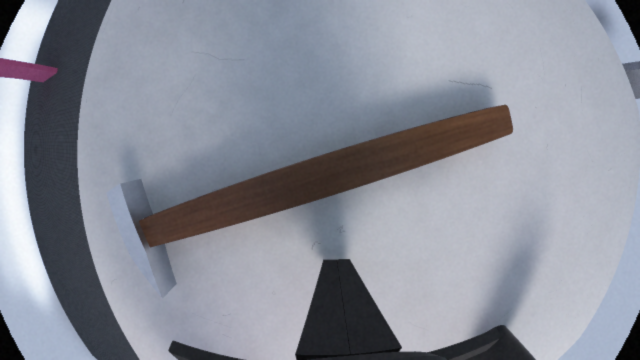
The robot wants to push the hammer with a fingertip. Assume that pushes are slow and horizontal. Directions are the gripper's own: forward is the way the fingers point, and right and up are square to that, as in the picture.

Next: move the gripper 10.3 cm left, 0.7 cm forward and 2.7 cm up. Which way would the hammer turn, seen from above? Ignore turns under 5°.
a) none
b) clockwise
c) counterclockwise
c

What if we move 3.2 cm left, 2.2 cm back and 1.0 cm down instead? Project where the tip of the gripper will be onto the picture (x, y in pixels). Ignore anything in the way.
[274, 306]

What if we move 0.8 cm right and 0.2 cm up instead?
[350, 261]

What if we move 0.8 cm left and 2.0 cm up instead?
[321, 235]
